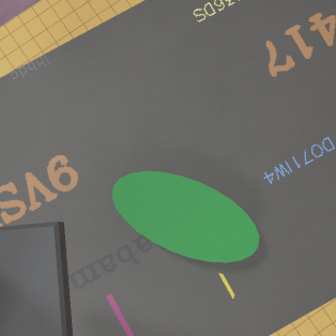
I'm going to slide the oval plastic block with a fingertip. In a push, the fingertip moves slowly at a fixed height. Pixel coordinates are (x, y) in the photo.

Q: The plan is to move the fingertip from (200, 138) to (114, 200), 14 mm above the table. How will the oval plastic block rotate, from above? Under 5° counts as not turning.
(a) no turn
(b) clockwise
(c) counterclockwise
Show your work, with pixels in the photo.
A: In the photo, it goes mostly left.
The center of mass is at (183, 217).
The push's line passes above the center of mass.
Pushing left, above the center of mass, turns it counterclockwise.
Answer: c
